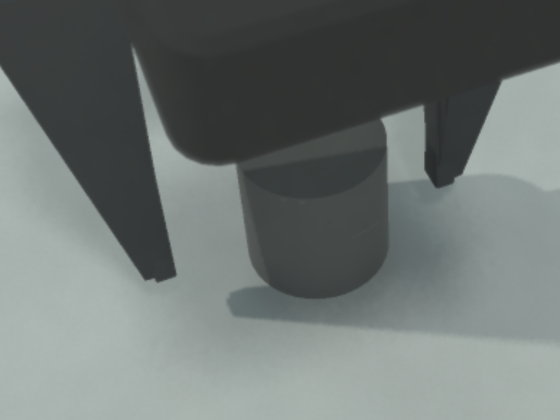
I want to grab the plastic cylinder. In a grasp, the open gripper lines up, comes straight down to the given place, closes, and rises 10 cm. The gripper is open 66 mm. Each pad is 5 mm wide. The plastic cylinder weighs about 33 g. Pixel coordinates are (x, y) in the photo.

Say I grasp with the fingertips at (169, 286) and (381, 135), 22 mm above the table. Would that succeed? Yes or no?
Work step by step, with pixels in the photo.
Way in: clear.
The fingers overlap it by 15 mm from their tips.
Width at the pads: 35 mm
Once gripped, the pads press on it head-on.
Weight: about 33 g
Center of mass: (314, 193), 1 mm horizontally from the middle of where it's gripped
The pads can hold that.
Answer: Yes
